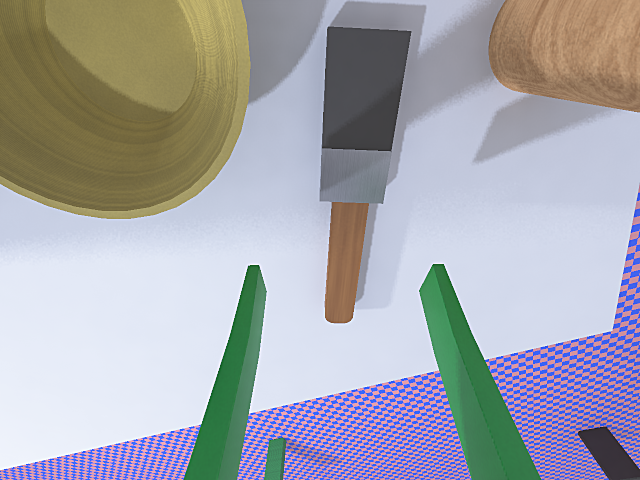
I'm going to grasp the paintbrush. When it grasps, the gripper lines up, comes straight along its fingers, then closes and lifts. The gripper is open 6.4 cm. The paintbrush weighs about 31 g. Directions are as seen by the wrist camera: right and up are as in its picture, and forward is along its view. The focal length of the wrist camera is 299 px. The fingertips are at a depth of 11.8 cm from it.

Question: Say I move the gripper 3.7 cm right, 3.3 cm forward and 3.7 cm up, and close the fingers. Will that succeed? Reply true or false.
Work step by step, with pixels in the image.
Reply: Open fingertips: [349, 198] and [475, 197]
Their height above the table: 1.0 cm
Way in: a finger hits the paintbrush at [341, 219].
Answer: false

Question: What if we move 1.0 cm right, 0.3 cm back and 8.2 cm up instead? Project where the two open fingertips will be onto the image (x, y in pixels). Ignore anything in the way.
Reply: [287, 66] and [453, 66]

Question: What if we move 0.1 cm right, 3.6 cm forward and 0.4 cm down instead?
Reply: [278, 278] and [403, 277]
